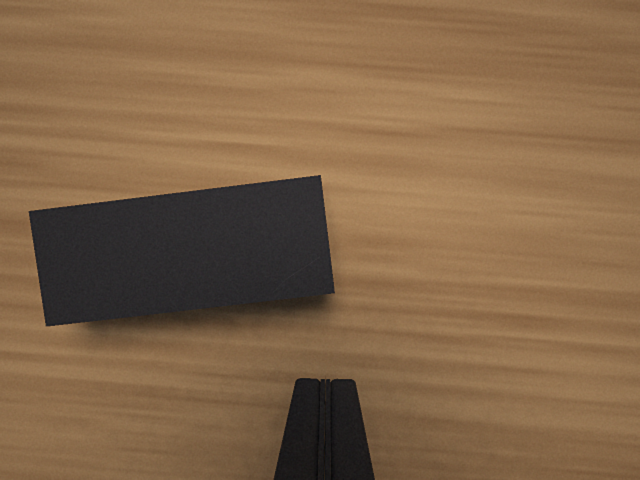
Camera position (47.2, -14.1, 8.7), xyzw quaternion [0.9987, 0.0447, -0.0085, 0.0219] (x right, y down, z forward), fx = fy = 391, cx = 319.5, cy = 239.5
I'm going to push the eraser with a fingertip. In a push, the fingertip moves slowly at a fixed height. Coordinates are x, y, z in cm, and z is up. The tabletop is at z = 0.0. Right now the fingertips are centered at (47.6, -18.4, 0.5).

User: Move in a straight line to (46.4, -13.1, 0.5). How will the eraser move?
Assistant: It slides, and turns counterclockwise by about 50° (seen from above).

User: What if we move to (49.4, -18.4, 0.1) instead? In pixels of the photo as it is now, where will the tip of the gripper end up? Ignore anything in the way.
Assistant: (404, 420)
